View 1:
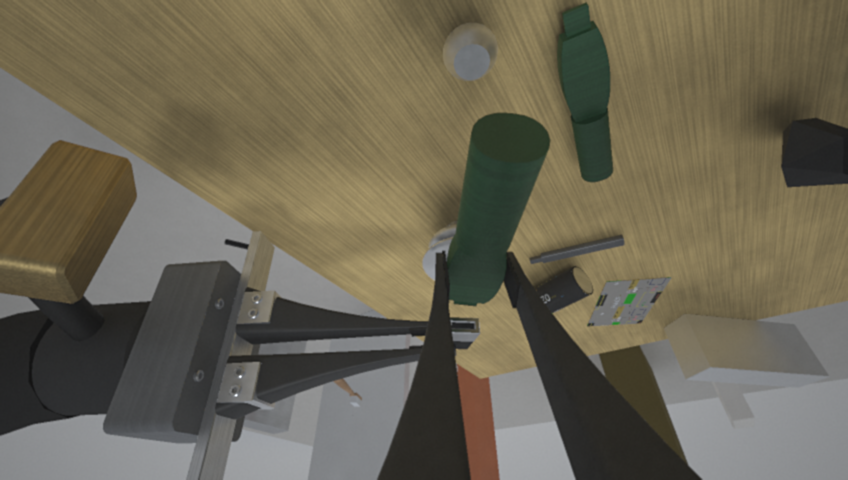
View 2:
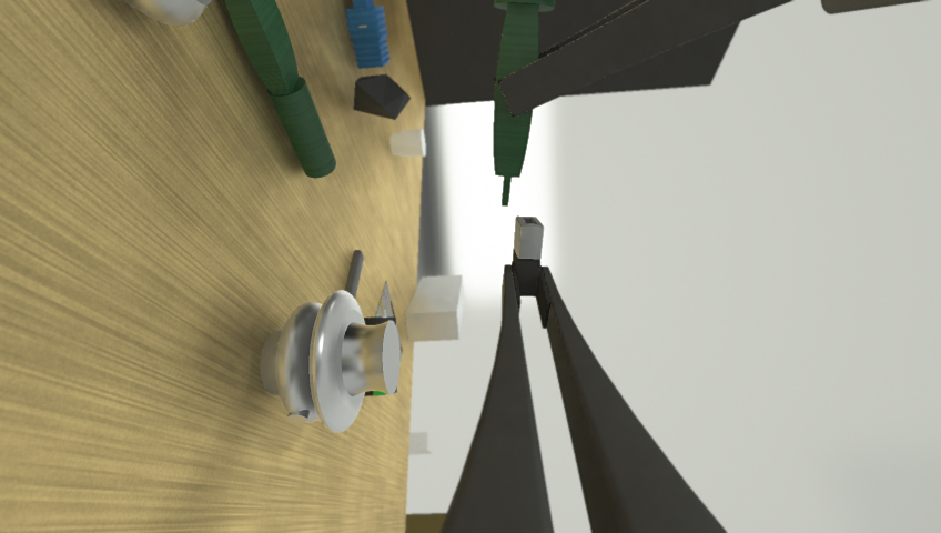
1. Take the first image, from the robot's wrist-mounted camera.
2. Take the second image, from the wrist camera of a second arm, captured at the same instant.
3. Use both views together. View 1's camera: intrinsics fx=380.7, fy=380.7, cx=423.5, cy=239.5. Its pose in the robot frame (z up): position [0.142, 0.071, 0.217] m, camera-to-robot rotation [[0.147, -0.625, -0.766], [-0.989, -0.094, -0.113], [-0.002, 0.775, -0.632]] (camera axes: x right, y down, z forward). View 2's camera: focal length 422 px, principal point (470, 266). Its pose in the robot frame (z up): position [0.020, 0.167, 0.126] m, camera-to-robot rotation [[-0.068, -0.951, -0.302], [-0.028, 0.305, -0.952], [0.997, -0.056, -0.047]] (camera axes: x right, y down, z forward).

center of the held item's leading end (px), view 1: (464, 302)
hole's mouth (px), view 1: (463, 325)
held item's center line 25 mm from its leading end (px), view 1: (471, 277)
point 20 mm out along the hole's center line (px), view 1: (474, 307)
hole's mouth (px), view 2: (529, 220)
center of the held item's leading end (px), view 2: (505, 202)
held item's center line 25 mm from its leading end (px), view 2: (513, 120)
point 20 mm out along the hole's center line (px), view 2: (534, 157)
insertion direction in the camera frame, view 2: [-0.04, 0.95, 0.31]
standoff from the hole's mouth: 5.5 mm
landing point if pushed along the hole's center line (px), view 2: (504, 219)
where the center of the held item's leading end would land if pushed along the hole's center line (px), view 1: (462, 307)
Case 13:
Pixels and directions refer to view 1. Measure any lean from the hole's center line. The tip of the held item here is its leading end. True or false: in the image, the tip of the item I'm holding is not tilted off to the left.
True
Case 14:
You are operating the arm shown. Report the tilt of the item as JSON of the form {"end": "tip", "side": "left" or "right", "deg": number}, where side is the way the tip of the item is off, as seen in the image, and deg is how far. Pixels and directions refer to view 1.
{"end": "tip", "side": "right", "deg": 8}
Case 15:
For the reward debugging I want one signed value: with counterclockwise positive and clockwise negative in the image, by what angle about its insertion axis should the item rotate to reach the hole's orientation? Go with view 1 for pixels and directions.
7°
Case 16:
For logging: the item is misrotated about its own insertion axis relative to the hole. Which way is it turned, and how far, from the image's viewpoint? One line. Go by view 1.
clockwise 7 degrees
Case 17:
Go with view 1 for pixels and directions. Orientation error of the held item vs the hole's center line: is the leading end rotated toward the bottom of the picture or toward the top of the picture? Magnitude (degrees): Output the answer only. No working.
1 degree up
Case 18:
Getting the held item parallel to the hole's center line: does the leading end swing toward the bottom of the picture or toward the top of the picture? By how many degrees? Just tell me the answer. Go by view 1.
1 degree down
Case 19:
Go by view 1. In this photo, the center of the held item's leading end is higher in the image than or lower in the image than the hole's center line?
higher
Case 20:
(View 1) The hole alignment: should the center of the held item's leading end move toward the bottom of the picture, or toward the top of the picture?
down
